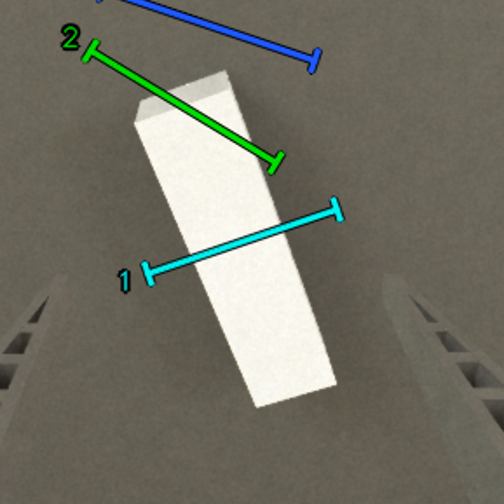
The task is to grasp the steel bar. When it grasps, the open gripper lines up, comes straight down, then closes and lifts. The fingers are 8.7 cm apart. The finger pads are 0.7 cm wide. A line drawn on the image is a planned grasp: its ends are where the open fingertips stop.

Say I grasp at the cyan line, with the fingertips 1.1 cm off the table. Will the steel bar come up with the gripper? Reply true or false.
true
